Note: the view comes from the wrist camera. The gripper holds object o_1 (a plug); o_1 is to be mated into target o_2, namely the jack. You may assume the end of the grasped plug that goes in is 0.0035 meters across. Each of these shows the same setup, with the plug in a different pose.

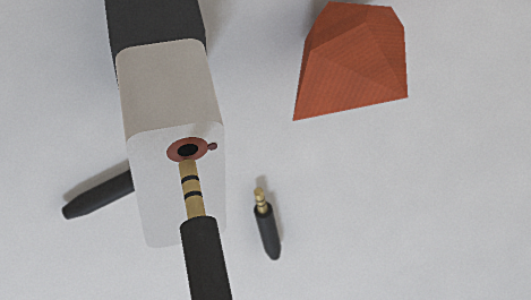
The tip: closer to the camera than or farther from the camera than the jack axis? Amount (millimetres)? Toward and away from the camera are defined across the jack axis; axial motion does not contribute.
2.6 mm farther

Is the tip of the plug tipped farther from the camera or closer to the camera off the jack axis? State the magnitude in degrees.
2° closer

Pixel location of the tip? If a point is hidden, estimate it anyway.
(186, 161)

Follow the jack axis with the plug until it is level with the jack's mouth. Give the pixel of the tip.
(185, 157)

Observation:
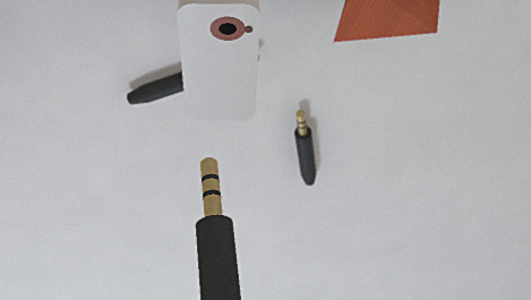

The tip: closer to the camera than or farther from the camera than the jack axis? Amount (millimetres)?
0.9 mm closer

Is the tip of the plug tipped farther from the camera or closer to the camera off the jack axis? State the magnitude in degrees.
1° farther

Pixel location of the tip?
(208, 160)

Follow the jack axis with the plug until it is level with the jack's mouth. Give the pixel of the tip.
(213, 25)

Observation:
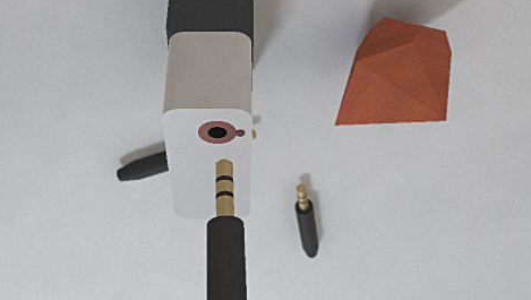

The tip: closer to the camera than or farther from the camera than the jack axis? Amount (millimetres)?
3.7 mm closer

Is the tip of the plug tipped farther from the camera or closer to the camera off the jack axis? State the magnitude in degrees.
0°

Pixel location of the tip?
(224, 162)

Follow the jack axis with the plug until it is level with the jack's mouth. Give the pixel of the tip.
(224, 122)

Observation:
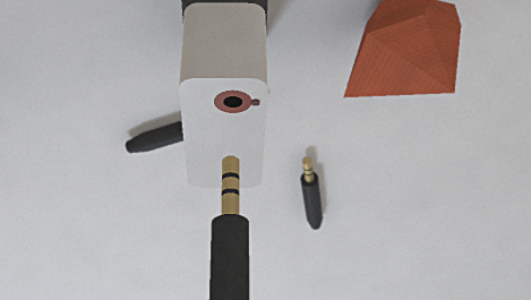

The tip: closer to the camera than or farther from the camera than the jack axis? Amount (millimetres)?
3.0 mm closer

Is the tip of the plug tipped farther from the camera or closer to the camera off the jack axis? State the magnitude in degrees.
0°

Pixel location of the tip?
(230, 158)

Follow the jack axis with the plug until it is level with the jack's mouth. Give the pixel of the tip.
(231, 93)

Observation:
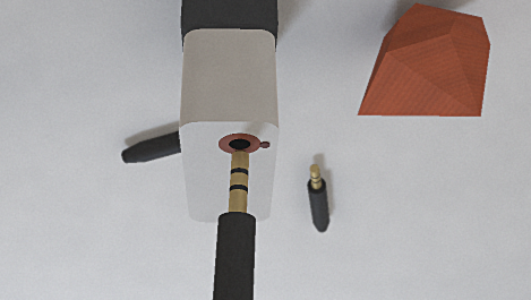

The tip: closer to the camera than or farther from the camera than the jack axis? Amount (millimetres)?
2.5 mm farther

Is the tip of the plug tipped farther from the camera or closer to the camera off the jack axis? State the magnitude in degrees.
0°

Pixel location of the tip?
(240, 152)

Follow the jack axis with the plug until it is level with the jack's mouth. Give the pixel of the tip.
(240, 150)
